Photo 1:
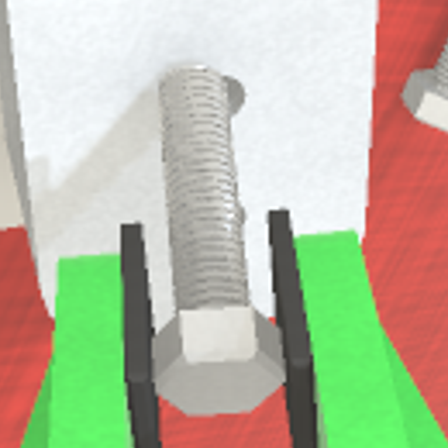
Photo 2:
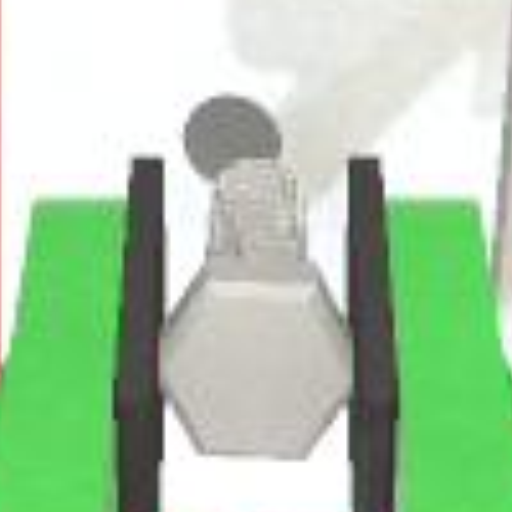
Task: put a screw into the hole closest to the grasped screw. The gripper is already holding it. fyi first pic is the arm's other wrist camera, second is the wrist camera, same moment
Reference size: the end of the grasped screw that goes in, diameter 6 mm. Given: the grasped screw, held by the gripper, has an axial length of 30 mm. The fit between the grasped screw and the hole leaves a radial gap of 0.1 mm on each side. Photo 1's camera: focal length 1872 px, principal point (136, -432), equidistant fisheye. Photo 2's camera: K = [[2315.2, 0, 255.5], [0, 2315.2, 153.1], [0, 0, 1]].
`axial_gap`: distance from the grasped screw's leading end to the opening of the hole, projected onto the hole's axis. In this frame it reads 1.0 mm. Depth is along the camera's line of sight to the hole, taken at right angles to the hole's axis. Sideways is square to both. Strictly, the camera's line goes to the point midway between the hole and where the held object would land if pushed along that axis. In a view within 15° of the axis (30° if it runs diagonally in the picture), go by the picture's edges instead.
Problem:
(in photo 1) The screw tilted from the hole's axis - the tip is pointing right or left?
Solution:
right

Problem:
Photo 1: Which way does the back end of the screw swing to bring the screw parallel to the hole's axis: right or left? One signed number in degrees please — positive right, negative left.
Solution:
10

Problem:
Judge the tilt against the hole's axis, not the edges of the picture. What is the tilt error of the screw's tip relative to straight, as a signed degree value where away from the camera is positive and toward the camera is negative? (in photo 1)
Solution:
-4°

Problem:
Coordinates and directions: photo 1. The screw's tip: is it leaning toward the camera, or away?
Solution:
toward

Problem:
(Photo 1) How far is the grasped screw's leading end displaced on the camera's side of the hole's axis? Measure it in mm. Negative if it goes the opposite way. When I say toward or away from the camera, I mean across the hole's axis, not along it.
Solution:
4

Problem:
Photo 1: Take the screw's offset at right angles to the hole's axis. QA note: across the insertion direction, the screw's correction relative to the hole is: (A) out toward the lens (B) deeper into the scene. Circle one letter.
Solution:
B
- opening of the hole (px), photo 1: (210, 101)
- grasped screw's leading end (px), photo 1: (191, 85)
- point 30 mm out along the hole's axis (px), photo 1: (306, 367)
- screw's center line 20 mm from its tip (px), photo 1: (210, 279)
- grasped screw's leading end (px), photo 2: (256, 202)
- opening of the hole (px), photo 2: (231, 142)
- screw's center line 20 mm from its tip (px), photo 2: (256, 308)
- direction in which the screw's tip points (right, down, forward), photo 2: [0.00, -0.27, 0.96]
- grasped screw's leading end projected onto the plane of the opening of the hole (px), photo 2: (259, 196)
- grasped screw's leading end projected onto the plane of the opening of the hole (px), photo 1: (188, 77)
